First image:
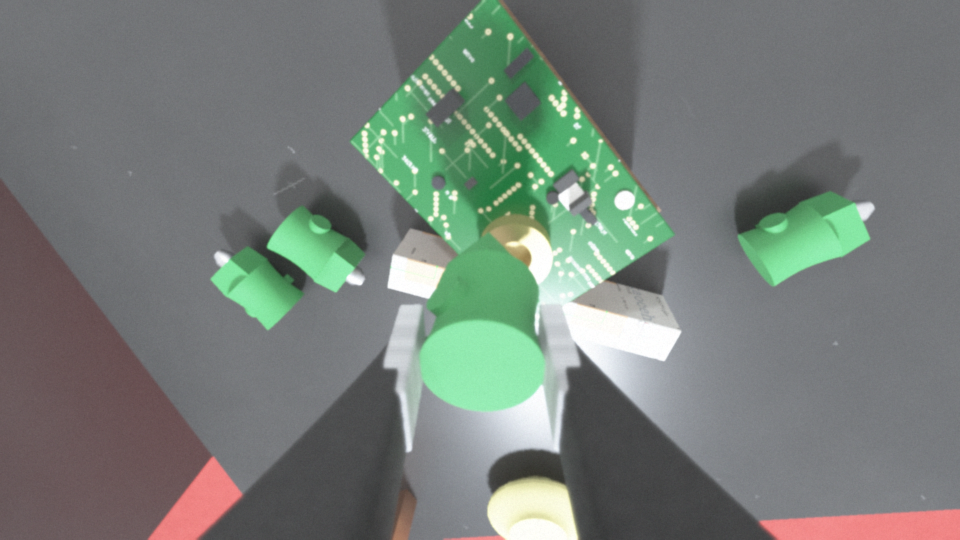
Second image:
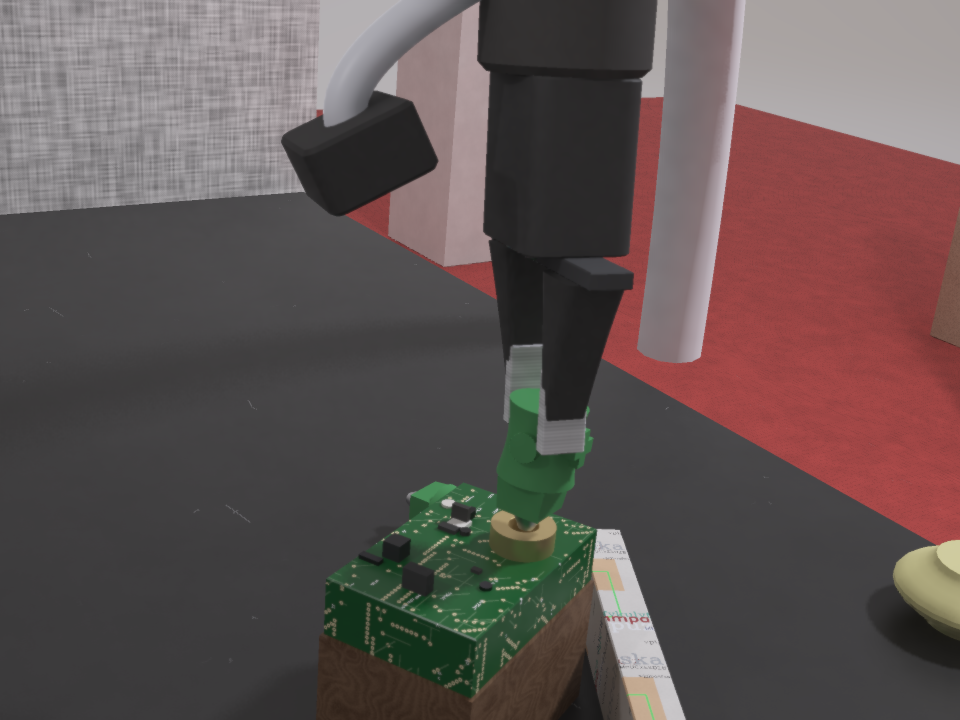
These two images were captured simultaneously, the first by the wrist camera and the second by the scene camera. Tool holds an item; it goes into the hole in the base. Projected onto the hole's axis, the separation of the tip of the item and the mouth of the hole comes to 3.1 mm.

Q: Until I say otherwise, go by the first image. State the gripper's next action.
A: Swing the item's rear end 2.8° left and 5.4° toward the camera, pivoting on its tip. Move the item 7.7 mm right and 1.6 mm away from the camera. Then slide it straight in.
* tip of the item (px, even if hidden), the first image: (491, 255)
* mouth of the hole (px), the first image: (514, 258)
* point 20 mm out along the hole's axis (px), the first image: (511, 288)
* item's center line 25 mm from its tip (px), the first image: (487, 301)
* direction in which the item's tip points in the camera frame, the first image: [0.07, -0.53, 0.84]
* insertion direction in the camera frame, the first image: [0.11, -0.45, 0.89]
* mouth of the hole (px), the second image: (523, 524)
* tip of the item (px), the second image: (525, 527)
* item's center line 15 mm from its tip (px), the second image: (532, 491)
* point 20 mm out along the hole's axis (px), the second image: (528, 478)
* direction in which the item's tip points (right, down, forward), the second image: [-0.16, 0.94, 0.30]
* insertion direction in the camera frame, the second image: [-0.08, 0.93, 0.37]
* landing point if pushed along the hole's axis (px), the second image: (524, 534)
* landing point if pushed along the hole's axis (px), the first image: (492, 251)
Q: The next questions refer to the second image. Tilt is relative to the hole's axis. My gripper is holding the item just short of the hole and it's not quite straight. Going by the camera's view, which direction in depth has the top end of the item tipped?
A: Away from the camera
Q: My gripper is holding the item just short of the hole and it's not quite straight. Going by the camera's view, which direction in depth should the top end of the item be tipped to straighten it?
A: Toward the camera
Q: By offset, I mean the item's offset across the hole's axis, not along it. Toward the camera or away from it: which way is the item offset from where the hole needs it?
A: Toward
